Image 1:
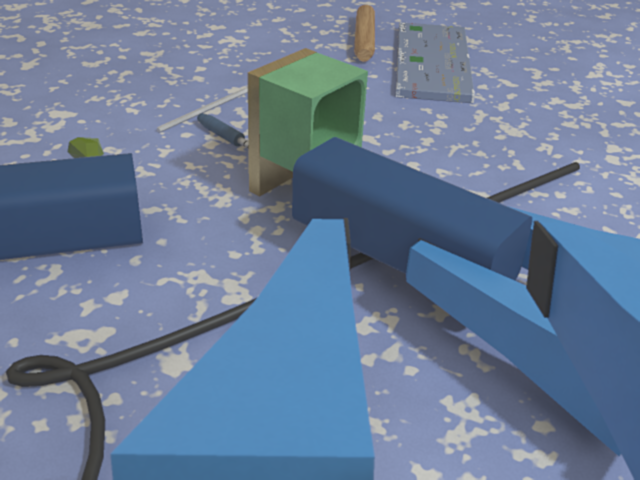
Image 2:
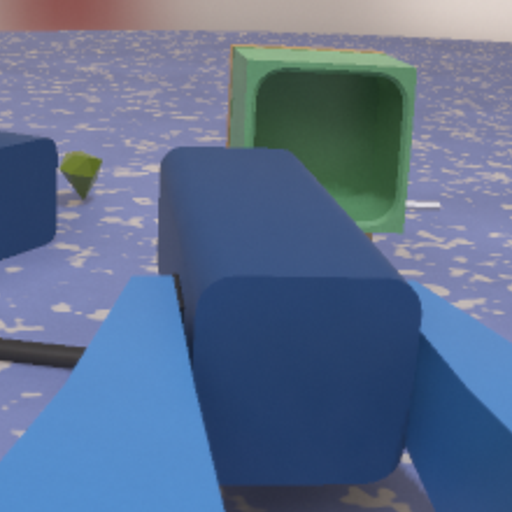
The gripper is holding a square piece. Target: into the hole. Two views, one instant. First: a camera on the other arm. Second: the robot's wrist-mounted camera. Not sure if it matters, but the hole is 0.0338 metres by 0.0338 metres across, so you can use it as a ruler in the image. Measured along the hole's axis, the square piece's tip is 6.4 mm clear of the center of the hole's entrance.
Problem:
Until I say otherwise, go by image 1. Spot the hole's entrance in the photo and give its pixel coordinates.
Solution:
[338, 124]
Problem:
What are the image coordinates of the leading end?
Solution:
[315, 178]
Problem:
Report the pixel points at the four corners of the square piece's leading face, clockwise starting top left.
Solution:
[293, 160], [339, 133], [336, 194], [291, 224]
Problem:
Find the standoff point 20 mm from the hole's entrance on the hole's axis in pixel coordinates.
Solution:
[375, 140]
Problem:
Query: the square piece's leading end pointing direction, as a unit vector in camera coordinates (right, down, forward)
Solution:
[-0.78, -0.39, 0.49]
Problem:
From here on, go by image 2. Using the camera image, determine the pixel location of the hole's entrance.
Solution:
[328, 148]
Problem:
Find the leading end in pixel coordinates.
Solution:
[229, 217]
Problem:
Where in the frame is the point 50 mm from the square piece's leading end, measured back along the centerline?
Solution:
[262, 289]
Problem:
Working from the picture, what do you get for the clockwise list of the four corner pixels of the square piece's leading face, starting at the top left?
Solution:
[160, 145], [303, 149], [294, 285], [156, 283]
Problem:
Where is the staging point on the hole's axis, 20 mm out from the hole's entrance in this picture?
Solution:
[346, 167]
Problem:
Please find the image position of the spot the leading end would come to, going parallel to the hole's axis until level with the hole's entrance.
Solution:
[226, 209]
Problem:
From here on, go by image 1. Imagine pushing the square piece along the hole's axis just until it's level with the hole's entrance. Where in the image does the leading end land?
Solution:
[304, 173]
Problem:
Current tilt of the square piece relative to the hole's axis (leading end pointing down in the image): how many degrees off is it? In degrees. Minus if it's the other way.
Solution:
1
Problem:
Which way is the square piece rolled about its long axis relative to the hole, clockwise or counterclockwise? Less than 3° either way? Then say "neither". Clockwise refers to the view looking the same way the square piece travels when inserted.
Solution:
neither
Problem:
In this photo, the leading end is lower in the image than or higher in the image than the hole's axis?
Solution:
Lower
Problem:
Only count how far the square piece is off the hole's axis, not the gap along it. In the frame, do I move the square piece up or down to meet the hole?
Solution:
up
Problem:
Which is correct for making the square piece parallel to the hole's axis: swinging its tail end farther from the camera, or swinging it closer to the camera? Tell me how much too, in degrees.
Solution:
Closer, 1°
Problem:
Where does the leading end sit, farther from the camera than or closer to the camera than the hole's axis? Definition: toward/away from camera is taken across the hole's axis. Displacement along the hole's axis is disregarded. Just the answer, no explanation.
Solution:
Closer
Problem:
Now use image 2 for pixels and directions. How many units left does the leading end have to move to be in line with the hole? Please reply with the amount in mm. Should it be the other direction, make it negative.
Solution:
-23
